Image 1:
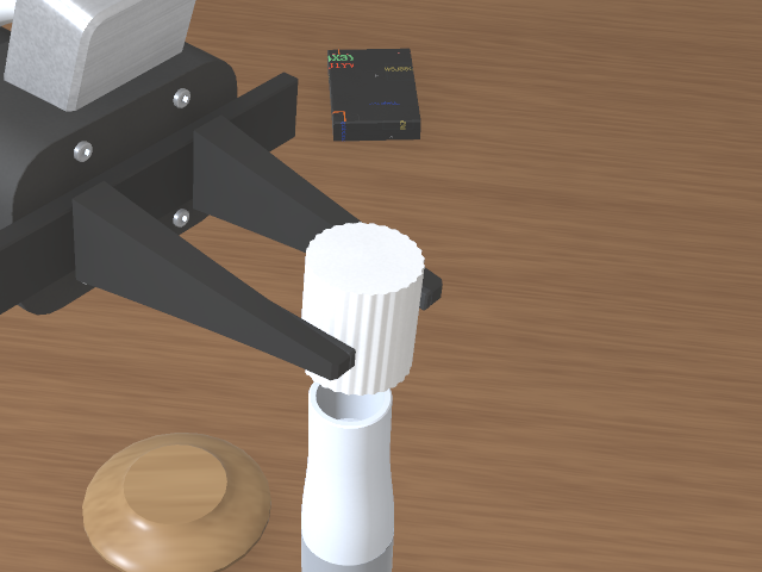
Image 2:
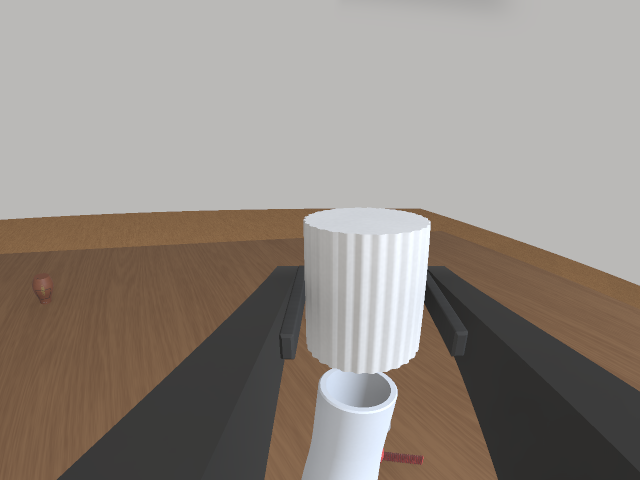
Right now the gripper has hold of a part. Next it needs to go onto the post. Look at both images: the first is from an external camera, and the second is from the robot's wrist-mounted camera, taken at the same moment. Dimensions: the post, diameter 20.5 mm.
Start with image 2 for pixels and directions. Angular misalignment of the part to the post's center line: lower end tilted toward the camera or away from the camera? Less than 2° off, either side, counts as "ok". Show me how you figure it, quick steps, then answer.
If it were straight, the part would be seen about 60° from end-on
It's seen about 59° from end-on
Its top leans 60 - 59 = 1° toward the camera, so its lower end points away from the camera
So: ok
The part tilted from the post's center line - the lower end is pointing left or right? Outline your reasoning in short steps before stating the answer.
Lower end at [362, 341]
20 mm back along its center line: [366, 262]
If it were straight, that would be at [374, 262]
The difference has a component of 8.7 px left
At about 4.55 px/mm, that's 8.7 / 4.55 = 1.9 mm
Its top leans asin(1.9 / 20) = 5° that way, so its lower end points right
So: right
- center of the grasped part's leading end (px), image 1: [355, 357]
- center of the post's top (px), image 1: [350, 395]
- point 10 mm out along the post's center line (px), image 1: [350, 367]
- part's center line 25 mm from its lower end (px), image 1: [363, 274]
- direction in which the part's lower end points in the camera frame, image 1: [-0.08, 0.78, 0.62]
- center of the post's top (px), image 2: [358, 386]
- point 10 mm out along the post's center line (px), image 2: [364, 354]
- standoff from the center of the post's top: 13.3 mm
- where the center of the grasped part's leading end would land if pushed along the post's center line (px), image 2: [355, 384]
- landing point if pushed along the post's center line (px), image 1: [354, 395]
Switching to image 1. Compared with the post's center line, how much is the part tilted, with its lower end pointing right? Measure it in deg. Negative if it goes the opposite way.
-3
